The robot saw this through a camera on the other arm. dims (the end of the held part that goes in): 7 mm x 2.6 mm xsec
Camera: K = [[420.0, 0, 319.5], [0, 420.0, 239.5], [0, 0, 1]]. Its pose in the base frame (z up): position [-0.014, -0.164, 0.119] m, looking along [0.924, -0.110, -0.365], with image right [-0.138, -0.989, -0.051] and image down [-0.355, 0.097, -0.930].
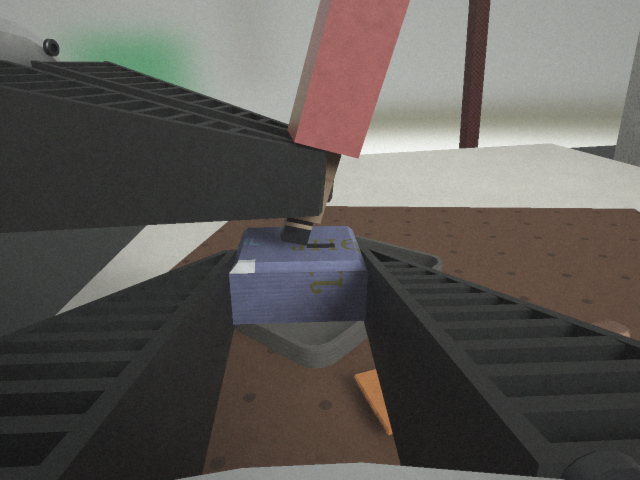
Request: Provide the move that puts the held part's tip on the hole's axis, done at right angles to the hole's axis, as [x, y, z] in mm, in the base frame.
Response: [-0.1, -7.3, -0.4]

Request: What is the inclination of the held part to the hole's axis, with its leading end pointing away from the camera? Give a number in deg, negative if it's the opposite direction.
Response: 2

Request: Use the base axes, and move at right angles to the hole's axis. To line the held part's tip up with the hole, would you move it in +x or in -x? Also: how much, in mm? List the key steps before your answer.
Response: Move right ≈ 7.2 mm, along [-0.11, -0.99, -0.05]
Move away from the camera ≈ 0.7 mm, along [0.99, -0.11, -0.01]
x: 7.2 × -0.11 + 0.7 × 0.99 = -0.1 mm
Answer: -x, 0.1 mm

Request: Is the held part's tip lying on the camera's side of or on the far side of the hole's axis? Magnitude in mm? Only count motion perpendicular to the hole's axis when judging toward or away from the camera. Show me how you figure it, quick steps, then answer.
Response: Leading end at (293, 241), hole at (320, 245)
Gap along the axis ≈ 1.6 mm
Pushed straight in, it lands at (293, 246)
Its miss has a component of 0.9 px towards the camera
Scale that way ≈ 1.39 px/mm
Offset = 0.9 / 1.39 = 0.6 mm
Answer: camera's side, 0.6 mm

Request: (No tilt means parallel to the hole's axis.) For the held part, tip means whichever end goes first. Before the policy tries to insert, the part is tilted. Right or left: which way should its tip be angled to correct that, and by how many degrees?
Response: Right, 16 degrees

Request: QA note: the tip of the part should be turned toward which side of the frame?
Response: Right

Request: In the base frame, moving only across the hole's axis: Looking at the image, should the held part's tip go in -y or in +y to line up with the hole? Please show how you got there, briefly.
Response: Move right ≈ 7.2 mm, along [-0.11, -0.99, -0.05]
Move away from the camera ≈ 0.7 mm, along [0.99, -0.11, -0.01]
y: 7.2 × -0.99 + 0.7 × -0.11 = -7.2 mm
Answer: -y

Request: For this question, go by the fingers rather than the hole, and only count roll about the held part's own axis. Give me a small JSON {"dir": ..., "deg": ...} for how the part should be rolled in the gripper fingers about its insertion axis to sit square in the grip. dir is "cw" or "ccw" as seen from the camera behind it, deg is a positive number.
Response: {"dir": "cw", "deg": 24}

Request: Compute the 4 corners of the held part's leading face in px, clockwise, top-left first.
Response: (279, 236), (305, 241), (306, 245), (280, 240)

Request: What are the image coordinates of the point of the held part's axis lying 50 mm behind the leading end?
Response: (351, 39)

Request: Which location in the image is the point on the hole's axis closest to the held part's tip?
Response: (320, 240)
